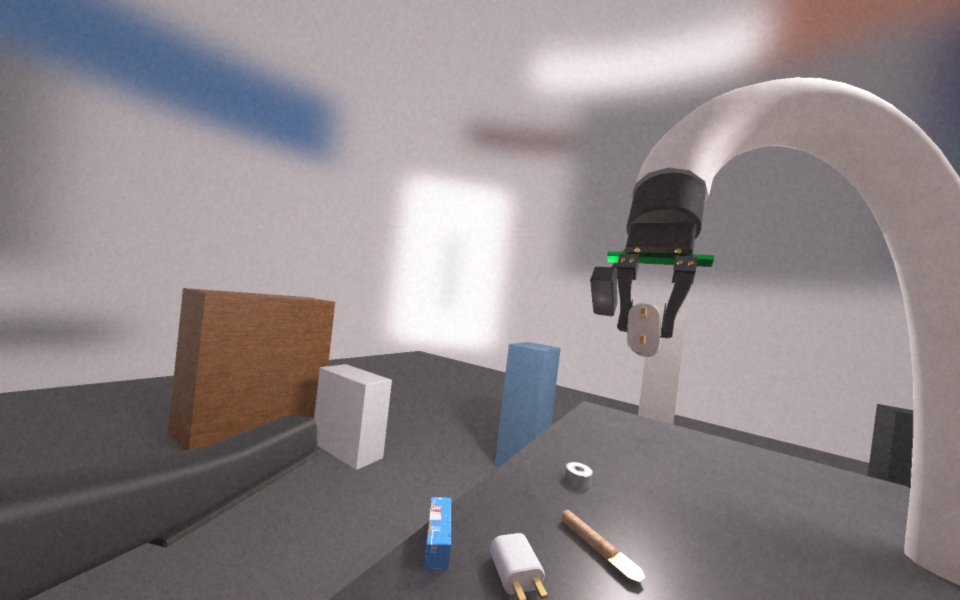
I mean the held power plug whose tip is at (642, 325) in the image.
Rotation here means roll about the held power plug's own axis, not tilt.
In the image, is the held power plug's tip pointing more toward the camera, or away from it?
Toward
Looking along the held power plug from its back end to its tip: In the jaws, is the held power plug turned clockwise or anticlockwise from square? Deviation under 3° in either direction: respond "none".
Clockwise
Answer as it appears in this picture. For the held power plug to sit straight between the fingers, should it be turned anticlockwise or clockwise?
Clockwise
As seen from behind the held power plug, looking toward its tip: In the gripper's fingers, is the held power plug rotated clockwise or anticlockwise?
Clockwise
